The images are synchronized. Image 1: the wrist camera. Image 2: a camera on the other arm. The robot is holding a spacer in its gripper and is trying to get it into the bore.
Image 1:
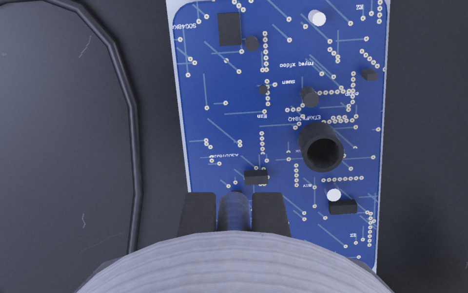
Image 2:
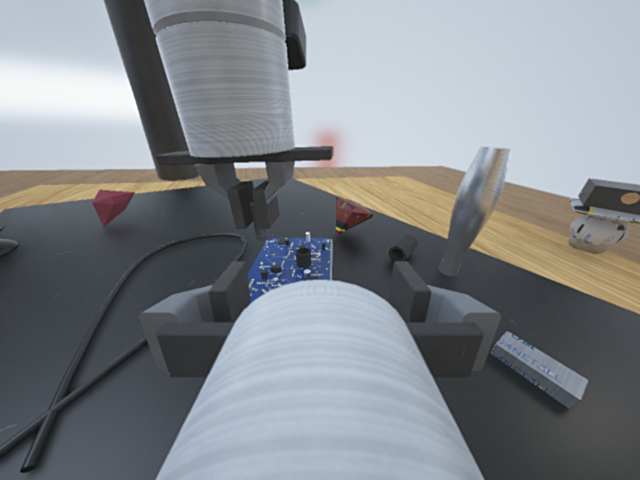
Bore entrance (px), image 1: (323, 153)
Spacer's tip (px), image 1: (234, 205)
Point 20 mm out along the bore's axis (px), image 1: (336, 181)
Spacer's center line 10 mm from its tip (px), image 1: (234, 223)
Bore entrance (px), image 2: (303, 251)
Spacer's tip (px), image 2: (262, 238)
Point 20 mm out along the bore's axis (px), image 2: (300, 229)
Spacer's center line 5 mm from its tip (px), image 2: (261, 232)
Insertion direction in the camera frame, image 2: [0.05, 0.88, 0.47]
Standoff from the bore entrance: 16.6 mm
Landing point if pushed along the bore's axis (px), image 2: (266, 256)
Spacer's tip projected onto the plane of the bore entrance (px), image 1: (234, 180)
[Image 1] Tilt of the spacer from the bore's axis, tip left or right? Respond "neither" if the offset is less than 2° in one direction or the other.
neither
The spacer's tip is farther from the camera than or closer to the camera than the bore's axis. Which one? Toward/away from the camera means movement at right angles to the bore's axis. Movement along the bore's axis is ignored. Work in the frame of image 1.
Farther
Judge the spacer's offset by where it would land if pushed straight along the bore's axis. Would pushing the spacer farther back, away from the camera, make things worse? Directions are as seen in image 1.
Yes
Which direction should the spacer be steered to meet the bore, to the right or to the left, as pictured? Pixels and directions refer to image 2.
It should be steered to the right.
